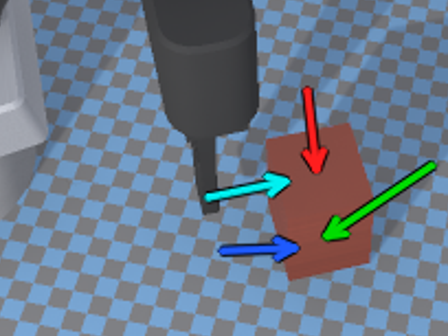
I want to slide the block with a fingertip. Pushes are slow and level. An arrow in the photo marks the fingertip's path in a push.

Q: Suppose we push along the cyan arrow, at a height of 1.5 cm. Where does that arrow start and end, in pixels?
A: From (207, 197) to (285, 181)

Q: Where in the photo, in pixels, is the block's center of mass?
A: (318, 202)

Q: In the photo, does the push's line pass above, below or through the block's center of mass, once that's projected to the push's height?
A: Above it

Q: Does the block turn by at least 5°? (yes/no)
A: yes
